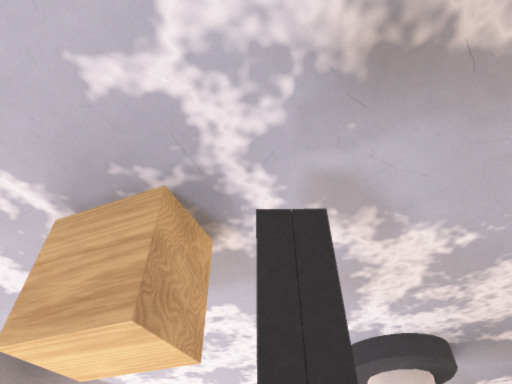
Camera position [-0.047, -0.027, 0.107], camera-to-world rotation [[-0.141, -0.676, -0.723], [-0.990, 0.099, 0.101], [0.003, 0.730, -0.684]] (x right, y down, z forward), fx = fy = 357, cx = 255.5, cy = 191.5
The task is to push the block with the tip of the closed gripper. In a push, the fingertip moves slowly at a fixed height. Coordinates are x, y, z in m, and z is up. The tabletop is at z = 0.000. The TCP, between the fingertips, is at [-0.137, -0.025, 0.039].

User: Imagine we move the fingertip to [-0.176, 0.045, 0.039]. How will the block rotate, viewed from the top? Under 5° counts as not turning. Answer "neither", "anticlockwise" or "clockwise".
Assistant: neither

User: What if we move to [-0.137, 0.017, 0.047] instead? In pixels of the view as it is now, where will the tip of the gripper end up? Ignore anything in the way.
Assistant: [156, 260]

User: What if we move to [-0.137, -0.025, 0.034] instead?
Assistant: [288, 217]

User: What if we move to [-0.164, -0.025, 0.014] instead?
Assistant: [289, 218]

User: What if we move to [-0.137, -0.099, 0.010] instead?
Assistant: [494, 143]
